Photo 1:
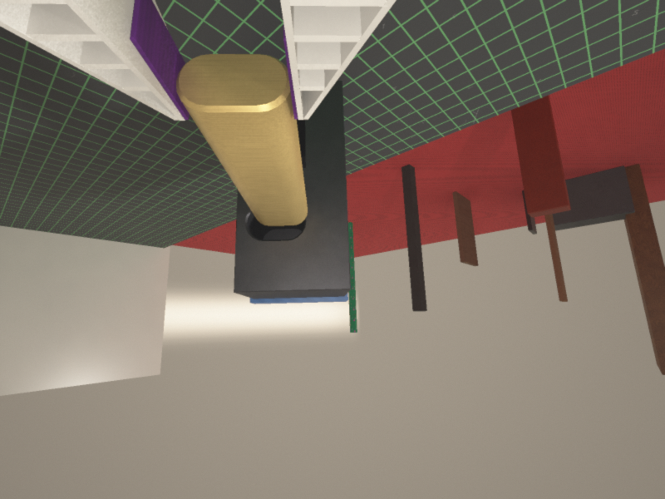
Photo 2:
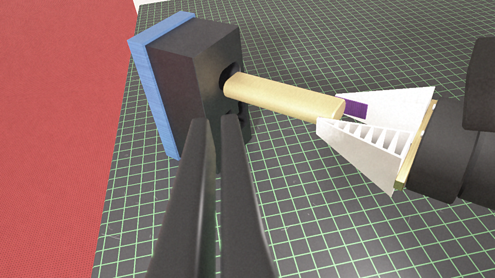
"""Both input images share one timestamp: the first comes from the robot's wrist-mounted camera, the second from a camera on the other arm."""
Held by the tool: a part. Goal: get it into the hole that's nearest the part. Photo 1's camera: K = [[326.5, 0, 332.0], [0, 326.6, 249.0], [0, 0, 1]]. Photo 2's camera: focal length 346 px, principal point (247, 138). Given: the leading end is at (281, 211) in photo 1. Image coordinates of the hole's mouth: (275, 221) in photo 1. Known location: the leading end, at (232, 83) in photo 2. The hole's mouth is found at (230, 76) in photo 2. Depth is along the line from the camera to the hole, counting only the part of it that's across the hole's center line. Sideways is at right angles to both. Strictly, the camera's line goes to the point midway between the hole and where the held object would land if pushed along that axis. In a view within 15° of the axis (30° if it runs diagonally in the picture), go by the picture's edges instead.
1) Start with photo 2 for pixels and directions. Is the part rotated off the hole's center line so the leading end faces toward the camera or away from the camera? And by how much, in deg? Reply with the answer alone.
0 deg
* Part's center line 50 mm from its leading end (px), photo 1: (267, 174)
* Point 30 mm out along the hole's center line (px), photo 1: (267, 204)
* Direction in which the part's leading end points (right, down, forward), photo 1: [-0.03, 0.21, 0.98]
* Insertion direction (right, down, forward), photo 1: [-0.03, 0.21, 0.98]
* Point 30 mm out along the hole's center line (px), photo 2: (256, 83)
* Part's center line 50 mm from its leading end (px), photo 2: (276, 96)
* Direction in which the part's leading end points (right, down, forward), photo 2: [-0.83, -0.31, 0.47]
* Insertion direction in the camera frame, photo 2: [-0.83, -0.31, 0.47]
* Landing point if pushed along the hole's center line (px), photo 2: (228, 82)
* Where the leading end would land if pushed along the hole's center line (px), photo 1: (282, 213)
